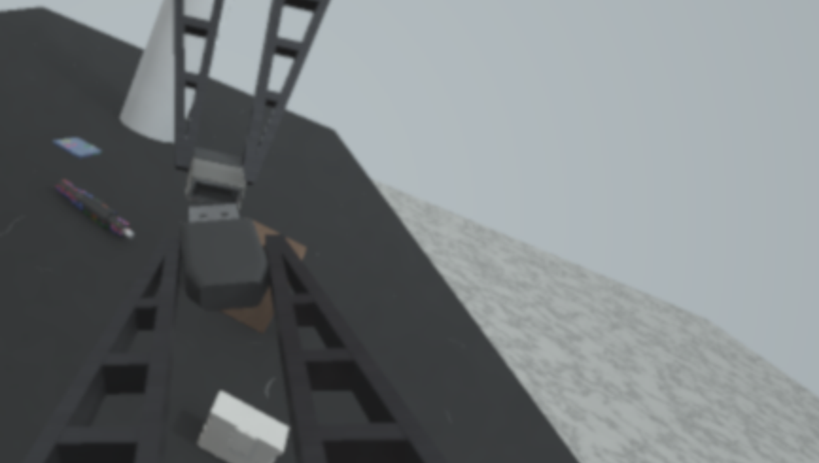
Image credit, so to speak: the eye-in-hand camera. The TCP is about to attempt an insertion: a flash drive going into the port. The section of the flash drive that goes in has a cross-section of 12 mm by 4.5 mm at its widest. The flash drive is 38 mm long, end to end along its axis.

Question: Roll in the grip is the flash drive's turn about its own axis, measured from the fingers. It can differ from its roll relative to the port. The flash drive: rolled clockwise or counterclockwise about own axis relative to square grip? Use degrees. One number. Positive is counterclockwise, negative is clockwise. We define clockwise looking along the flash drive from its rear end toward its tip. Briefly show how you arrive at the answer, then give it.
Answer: Across its tip, its midline runs from (188, 214) to (235, 211)
Square in the fingers, that would run from (188, 214) to (235, 211)
So it's rolled about 0°
So: 0
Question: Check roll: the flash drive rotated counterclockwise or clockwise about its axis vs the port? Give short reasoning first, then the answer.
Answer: Across its tip, its midline runs from (188, 214) to (235, 211)
Matched to the port, that would run from (189, 209) to (234, 216)
So it's rolled about 15° counterclockwise
So: counterclockwise
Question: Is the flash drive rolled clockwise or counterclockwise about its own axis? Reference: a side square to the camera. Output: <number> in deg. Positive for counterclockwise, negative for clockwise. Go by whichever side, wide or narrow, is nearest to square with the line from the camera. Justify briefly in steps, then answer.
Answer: Across its tip, its midline runs from (188, 214) to (235, 211)
Square to the camera, that would run from (189, 218) to (234, 207)
So it's rolled about 9° clockwise
So: -9
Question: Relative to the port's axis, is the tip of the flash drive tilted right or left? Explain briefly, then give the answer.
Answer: Tip at (212, 213)
30 mm back along its center line: (226, 275)
If it were straight, that would be at (212, 273)
The difference has a component of 14.2 px right
At about 4.69 px/mm, that's 14.2 / 4.69 = 3.0 mm
Its rear end leans asin(3.0 / 30) = 6° that way, so its tip points left
So: left
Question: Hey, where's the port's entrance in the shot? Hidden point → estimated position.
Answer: (215, 193)
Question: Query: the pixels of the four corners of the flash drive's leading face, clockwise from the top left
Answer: (188, 206), (235, 203), (235, 218), (189, 222)
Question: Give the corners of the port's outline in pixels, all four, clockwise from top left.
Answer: (195, 180), (239, 190), (235, 205), (191, 196)
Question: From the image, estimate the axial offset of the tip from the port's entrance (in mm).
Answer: 9.8
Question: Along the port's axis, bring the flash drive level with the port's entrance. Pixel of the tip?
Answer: (212, 197)
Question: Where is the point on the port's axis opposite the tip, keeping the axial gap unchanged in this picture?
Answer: (215, 208)
